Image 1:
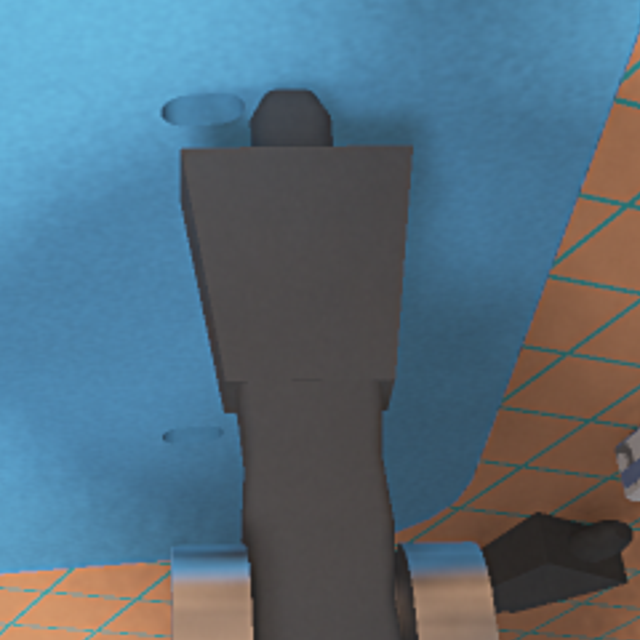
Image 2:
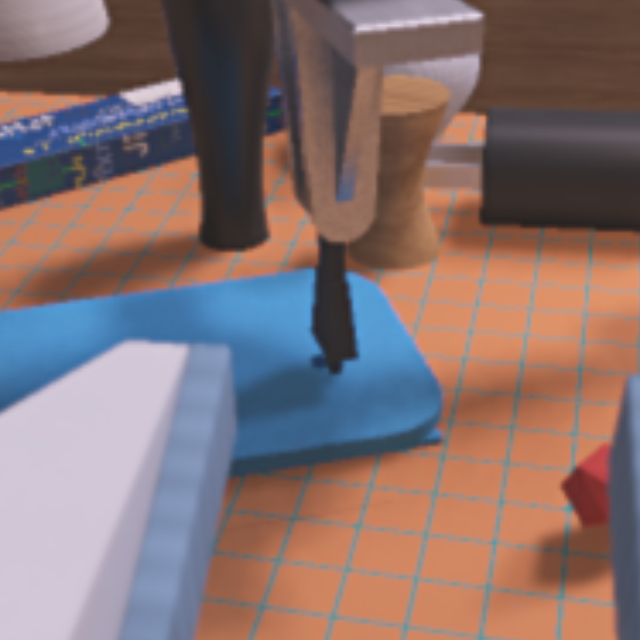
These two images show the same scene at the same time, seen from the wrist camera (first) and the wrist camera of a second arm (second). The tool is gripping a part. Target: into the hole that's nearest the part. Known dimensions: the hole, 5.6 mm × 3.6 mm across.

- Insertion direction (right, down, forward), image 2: [0.05, 0.84, 0.53]
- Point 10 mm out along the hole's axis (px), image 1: (217, 238)
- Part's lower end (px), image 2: (335, 371)
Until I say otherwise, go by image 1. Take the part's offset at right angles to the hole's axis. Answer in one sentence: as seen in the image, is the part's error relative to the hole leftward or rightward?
Its error is rightward.
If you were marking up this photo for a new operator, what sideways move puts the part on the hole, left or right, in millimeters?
Left, 6 mm
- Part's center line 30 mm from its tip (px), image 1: (316, 531)
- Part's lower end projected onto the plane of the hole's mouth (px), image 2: (335, 374)
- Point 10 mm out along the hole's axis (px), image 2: (319, 319)
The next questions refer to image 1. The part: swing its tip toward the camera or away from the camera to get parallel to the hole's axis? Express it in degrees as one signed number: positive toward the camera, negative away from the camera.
1
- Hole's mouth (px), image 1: (202, 109)
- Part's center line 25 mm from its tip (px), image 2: (331, 257)
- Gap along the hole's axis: 1 mm
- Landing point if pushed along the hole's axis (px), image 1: (287, 89)
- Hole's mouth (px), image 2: (319, 361)
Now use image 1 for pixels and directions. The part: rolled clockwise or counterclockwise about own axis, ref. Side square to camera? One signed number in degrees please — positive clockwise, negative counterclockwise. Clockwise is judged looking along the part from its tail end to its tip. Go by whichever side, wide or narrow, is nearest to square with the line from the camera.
6
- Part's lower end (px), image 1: (289, 98)
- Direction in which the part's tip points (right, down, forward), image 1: [-0.01, -0.85, 0.53]
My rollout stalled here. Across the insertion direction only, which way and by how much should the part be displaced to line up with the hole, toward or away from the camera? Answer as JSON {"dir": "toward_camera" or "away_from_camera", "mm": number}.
{"dir": "away_from_camera", "mm": 1}
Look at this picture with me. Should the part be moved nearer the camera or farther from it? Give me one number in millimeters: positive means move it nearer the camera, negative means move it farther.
-1 mm
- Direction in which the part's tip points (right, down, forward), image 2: [0.06, 0.88, 0.47]
